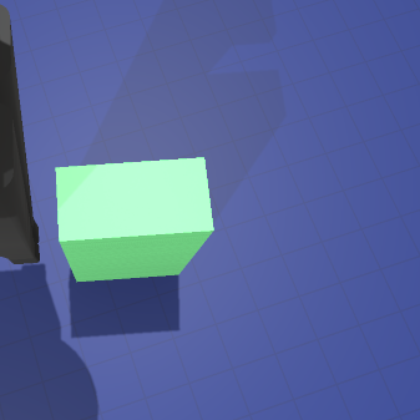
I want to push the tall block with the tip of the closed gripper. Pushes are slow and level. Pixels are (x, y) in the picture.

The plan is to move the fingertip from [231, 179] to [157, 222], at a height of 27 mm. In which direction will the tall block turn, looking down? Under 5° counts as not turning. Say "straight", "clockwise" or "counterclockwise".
straight
